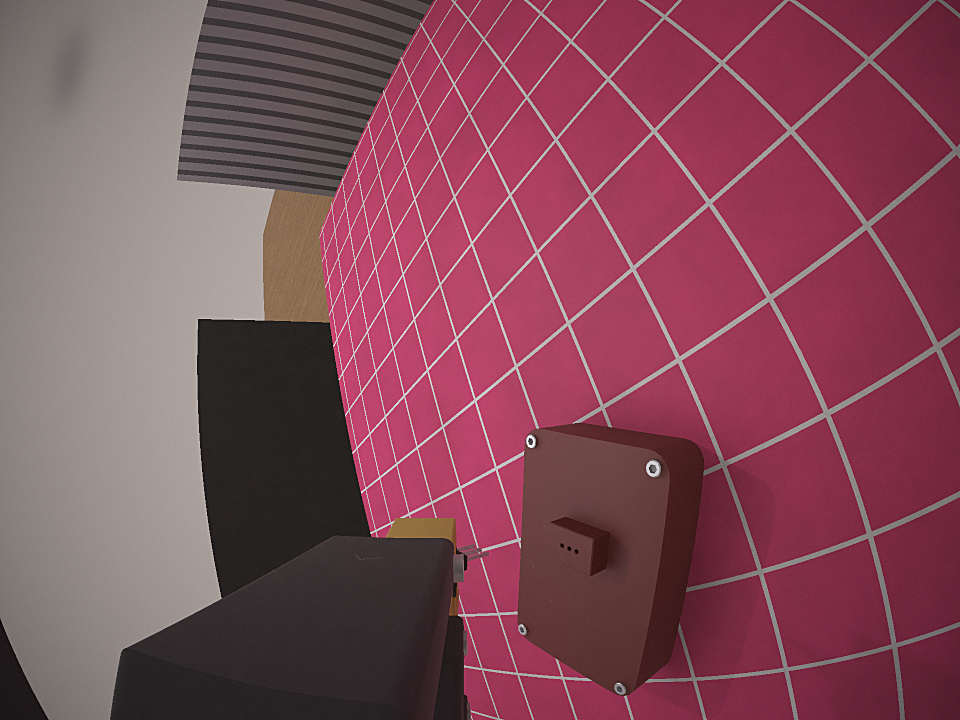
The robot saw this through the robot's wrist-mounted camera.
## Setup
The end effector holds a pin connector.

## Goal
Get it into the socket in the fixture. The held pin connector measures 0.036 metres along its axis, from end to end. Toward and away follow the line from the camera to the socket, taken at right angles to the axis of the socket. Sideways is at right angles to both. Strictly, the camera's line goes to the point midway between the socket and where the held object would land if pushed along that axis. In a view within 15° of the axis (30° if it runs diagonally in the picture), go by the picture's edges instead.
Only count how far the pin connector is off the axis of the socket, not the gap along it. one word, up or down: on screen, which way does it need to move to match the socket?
down
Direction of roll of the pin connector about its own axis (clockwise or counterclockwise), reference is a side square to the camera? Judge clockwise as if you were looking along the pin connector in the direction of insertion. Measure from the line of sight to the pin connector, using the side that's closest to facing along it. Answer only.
clockwise
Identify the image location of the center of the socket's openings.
(569,548)
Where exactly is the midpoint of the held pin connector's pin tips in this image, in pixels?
(480,549)
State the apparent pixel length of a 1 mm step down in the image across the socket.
2.7
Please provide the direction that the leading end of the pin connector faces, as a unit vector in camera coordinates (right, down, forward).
[0.80, 0.03, 0.60]
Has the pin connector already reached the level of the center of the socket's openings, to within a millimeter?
no
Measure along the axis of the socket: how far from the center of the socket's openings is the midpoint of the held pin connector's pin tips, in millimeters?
36.8 mm
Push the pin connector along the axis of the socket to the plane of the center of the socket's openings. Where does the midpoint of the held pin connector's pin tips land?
(565,522)
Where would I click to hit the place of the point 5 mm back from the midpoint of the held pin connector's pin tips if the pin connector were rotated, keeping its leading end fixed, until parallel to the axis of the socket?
(466,553)
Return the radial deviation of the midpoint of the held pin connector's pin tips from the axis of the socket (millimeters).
9.8 mm
